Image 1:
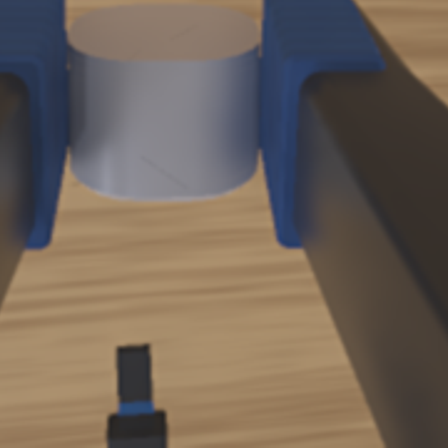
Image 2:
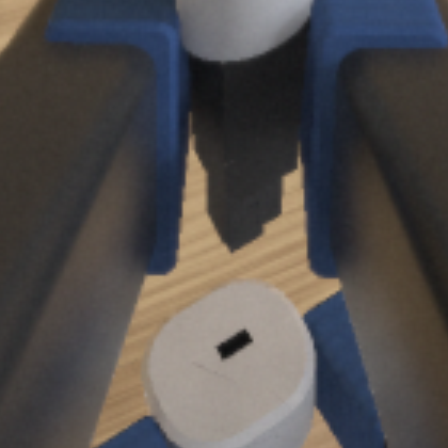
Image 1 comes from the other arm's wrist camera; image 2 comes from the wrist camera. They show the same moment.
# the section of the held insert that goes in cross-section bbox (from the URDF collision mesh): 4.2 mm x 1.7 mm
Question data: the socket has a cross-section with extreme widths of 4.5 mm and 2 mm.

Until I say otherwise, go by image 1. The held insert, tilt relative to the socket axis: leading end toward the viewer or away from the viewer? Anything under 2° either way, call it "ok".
Away

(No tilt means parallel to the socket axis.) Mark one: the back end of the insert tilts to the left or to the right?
right

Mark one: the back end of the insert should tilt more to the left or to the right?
left

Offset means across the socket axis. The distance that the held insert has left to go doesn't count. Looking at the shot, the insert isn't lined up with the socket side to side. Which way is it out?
Left

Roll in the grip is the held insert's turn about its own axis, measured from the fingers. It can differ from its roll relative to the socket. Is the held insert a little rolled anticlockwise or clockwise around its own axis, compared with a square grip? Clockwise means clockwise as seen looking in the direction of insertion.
Anticlockwise

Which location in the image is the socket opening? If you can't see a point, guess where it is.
(151, 158)

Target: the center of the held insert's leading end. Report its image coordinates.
(133, 348)

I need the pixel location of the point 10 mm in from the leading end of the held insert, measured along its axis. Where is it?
(137, 432)

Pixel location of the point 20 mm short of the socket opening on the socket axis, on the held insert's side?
(151, 314)

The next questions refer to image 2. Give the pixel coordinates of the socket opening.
(234, 344)

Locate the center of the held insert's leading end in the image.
(243, 237)

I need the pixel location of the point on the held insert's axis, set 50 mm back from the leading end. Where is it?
(247, 25)

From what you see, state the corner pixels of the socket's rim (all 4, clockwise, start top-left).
(215, 346), (245, 327), (253, 341), (223, 361)

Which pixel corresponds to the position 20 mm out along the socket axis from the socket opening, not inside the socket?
(228, 267)

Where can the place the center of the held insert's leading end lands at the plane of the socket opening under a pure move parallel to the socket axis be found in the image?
(249, 334)

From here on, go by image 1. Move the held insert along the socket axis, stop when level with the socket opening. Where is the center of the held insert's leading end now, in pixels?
(132, 158)
